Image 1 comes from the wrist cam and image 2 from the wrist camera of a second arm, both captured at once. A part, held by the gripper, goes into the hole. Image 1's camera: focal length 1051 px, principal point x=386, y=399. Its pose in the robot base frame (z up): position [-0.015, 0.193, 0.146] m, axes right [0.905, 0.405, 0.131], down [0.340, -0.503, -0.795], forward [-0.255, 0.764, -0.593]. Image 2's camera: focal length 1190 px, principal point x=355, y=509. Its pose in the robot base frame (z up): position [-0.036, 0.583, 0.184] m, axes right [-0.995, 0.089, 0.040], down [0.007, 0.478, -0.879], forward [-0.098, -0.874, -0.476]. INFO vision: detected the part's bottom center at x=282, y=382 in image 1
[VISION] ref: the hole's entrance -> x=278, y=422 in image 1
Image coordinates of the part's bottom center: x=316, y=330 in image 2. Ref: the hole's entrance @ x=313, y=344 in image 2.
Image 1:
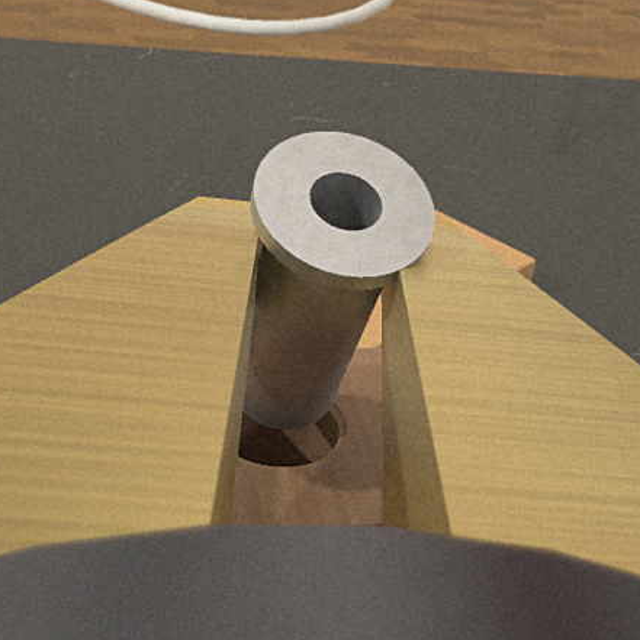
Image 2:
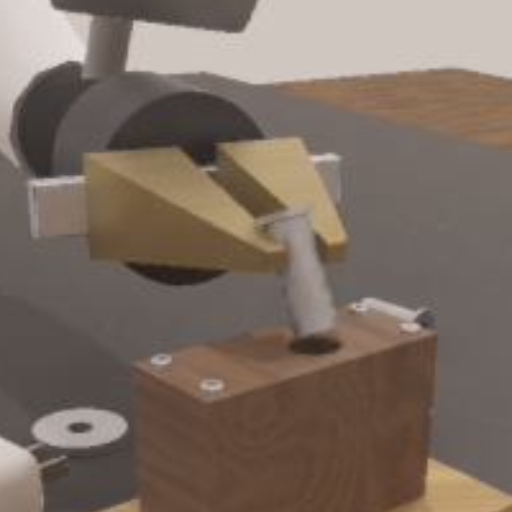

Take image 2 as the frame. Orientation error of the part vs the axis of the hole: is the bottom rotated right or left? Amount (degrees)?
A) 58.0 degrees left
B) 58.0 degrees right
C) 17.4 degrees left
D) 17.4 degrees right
D

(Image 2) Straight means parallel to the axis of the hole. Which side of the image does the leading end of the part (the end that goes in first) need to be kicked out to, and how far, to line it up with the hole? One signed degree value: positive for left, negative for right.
17.4°

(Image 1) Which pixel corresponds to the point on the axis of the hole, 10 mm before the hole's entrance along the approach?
x=285, y=351

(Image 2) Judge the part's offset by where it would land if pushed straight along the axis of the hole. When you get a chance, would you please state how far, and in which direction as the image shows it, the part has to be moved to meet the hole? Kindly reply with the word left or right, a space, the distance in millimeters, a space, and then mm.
left 0.9 mm

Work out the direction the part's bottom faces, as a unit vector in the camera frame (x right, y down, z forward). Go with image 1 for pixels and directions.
[-0.26, 0.49, 0.83]

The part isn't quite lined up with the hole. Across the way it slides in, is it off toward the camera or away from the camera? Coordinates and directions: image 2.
toward

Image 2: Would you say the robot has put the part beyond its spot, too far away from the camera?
No

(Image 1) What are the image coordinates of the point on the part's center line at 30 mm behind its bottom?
x=340, y=216

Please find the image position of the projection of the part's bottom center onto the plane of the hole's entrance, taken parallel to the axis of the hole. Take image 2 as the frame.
x=316, y=346

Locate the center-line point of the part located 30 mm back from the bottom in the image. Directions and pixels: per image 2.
x=285, y=219

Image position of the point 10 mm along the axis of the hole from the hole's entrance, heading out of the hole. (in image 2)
x=314, y=309

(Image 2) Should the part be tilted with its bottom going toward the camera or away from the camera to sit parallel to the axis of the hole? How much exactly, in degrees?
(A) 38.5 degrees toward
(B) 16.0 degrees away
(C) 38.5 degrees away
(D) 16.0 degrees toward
B

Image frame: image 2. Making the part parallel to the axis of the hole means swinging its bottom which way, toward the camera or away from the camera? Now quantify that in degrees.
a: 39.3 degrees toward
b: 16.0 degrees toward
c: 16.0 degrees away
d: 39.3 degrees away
c

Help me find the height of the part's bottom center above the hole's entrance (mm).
4.4 mm

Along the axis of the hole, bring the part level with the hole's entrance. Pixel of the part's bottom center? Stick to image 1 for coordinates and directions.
x=279, y=413

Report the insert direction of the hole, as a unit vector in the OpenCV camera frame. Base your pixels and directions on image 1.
[-0.13, 0.79, 0.59]
